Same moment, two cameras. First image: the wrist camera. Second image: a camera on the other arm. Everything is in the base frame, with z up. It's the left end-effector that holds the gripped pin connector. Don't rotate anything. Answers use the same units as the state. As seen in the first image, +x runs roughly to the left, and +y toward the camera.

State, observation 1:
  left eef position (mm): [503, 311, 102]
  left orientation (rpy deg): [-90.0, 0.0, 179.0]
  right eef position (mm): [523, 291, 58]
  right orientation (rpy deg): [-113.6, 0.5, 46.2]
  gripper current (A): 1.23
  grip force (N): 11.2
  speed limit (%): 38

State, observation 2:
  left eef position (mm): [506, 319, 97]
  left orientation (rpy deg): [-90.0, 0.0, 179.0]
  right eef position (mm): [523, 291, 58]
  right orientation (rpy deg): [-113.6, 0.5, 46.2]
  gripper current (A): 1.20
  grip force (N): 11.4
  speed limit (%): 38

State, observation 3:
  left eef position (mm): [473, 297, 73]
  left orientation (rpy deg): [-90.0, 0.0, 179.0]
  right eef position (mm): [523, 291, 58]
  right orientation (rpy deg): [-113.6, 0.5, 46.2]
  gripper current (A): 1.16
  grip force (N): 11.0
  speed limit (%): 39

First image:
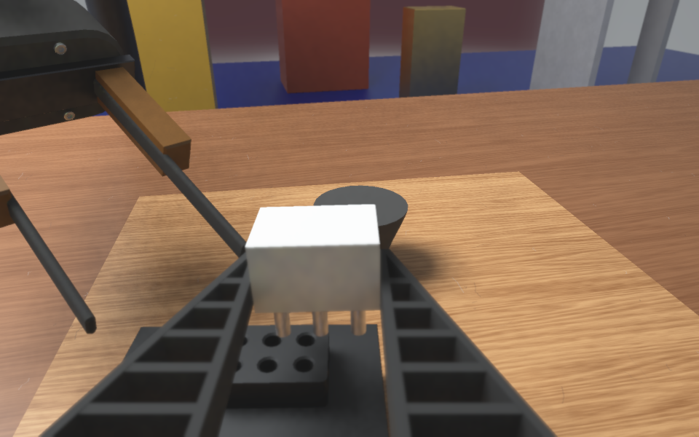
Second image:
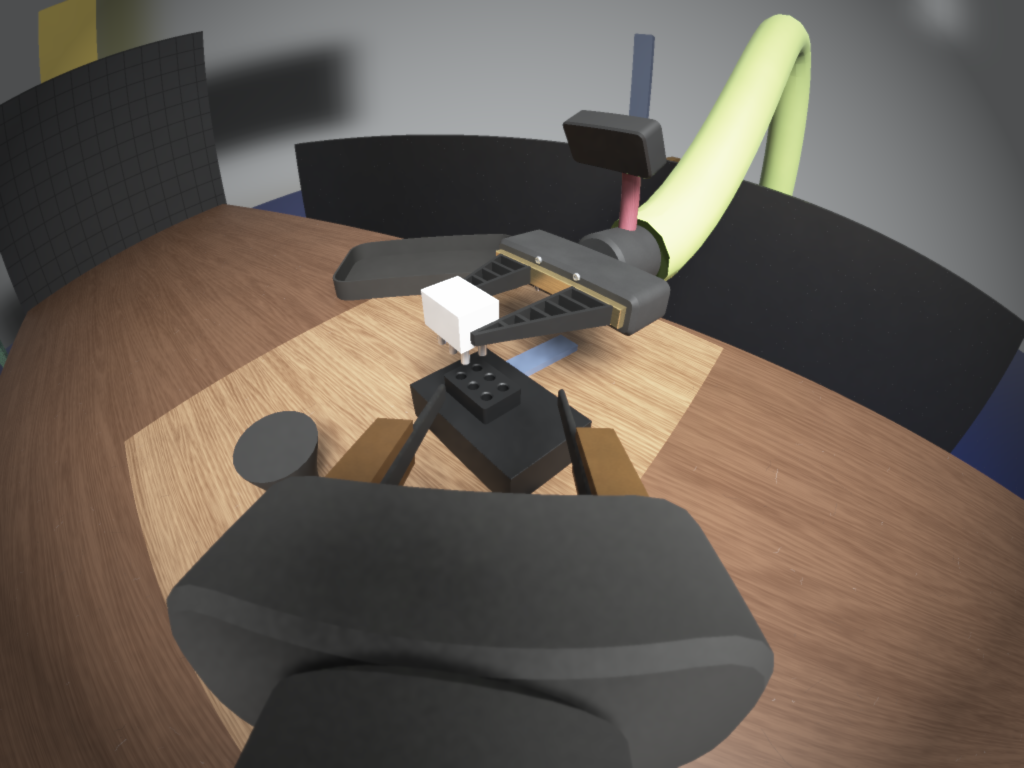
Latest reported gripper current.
1.16 A
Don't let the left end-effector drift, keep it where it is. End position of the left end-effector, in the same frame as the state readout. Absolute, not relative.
[473, 297, 73]
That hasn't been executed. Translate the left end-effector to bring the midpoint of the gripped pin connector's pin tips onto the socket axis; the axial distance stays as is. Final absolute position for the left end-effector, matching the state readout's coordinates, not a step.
[491, 297, 73]
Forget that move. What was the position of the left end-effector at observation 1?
[503, 311, 102]
